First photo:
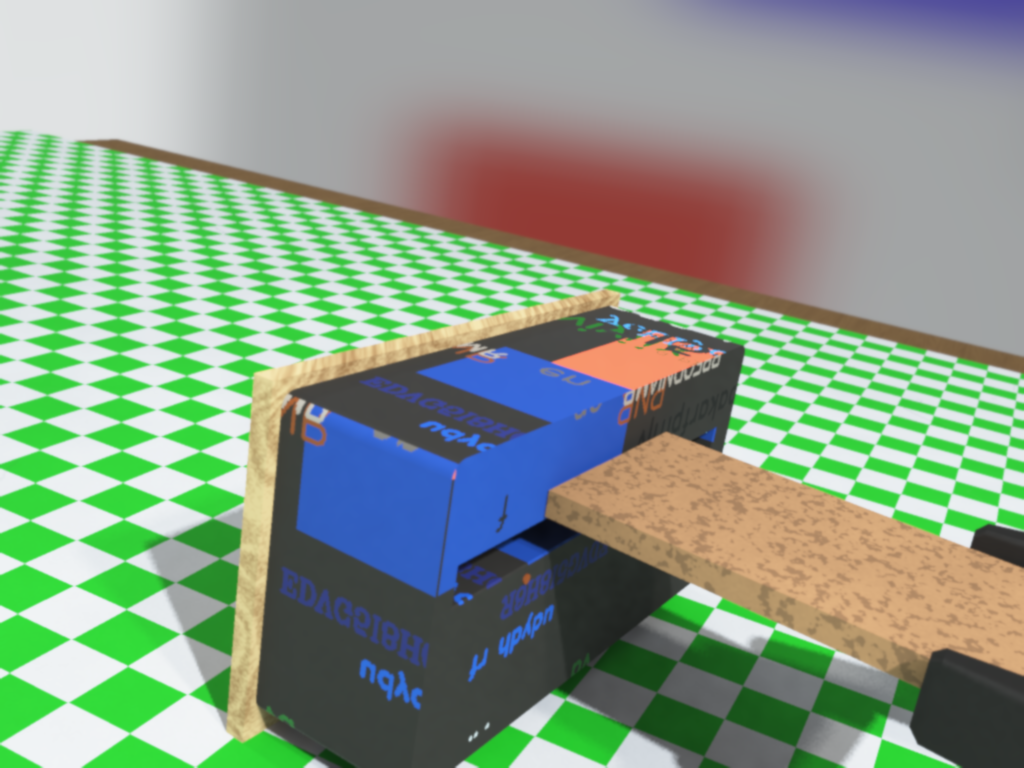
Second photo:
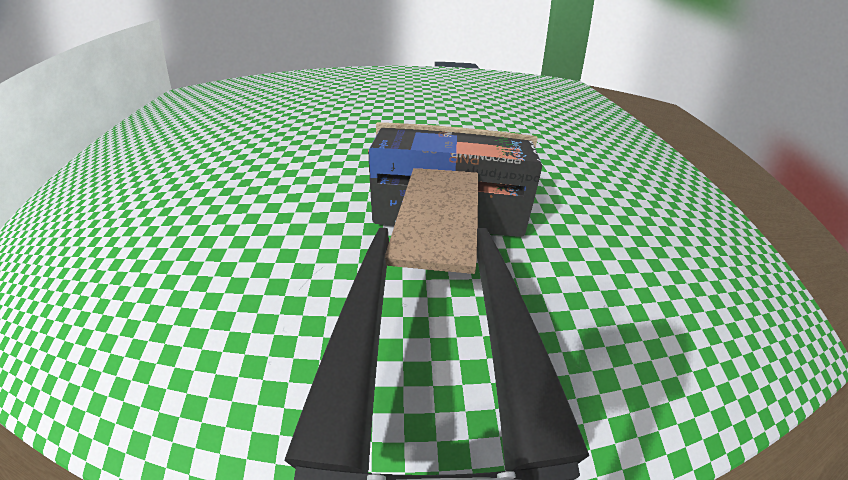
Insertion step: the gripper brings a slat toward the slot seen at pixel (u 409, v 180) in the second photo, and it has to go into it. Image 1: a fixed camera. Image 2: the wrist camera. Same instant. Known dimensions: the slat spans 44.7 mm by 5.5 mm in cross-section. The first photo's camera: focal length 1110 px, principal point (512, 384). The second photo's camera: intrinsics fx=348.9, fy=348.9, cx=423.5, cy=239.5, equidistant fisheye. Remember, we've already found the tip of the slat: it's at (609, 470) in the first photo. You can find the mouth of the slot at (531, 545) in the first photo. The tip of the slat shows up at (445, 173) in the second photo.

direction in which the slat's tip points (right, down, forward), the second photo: [0.13, -0.64, 0.75]
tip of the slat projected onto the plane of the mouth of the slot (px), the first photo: (604, 468)
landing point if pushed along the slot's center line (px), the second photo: (445, 172)
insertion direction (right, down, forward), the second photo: [0.09, -0.64, 0.76]
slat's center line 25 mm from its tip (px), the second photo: (442, 192)
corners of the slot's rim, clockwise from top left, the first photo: (458, 566), (597, 492), (590, 527), (452, 607)
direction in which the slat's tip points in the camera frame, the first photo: [-0.80, -0.31, 0.52]
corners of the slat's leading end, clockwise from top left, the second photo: (413, 168), (478, 172), (477, 179), (413, 174)
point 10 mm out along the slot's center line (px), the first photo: (577, 565)
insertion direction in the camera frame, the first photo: [-0.82, -0.29, 0.49]

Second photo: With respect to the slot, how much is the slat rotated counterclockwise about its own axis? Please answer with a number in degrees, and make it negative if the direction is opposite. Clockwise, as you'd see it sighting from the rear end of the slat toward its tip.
2
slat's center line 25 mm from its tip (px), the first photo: (720, 517)
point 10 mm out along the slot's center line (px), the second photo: (407, 188)

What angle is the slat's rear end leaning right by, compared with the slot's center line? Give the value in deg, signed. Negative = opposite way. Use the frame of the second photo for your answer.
-2

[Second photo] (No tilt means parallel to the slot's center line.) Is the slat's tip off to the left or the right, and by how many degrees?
The right, 2°

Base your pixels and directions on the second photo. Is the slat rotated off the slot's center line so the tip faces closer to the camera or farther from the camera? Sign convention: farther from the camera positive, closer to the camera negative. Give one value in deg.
-1

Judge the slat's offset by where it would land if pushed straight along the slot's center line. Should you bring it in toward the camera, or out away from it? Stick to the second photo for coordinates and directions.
Out away from it

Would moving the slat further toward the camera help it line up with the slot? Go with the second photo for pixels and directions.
No

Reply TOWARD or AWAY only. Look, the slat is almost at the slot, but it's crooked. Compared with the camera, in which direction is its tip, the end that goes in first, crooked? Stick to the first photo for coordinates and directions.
AWAY

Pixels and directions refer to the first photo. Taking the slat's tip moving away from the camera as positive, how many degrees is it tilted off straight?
2°
